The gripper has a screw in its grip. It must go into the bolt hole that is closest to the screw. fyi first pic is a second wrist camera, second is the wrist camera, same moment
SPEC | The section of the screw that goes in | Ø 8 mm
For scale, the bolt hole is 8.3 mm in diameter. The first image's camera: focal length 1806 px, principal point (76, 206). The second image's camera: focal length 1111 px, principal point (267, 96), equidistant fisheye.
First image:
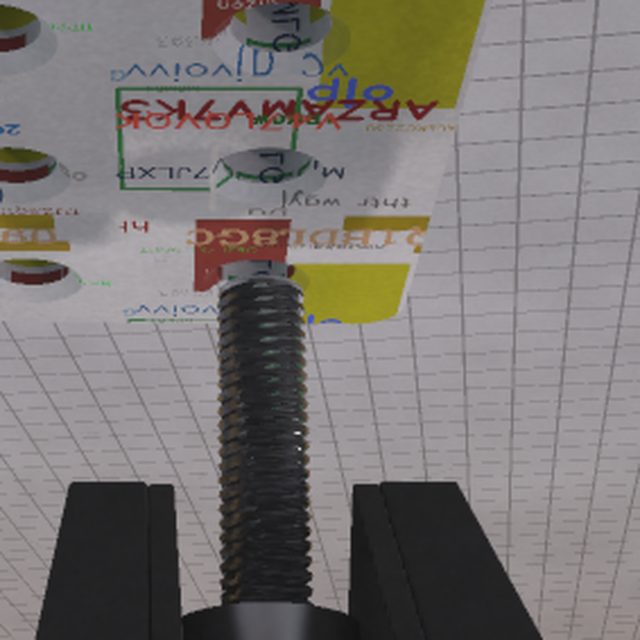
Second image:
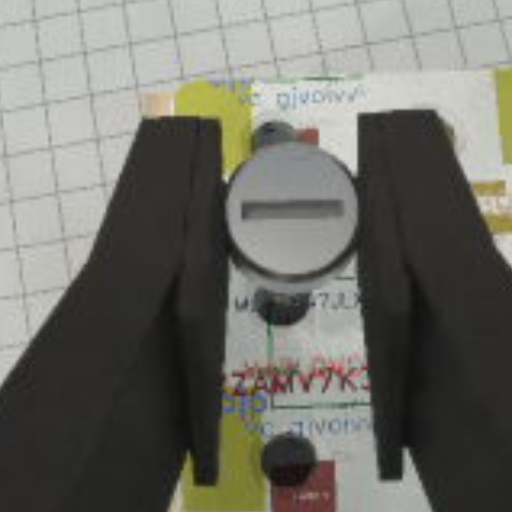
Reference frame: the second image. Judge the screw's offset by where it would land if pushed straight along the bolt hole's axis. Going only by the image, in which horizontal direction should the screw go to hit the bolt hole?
Leftward
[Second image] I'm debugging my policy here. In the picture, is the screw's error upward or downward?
Upward
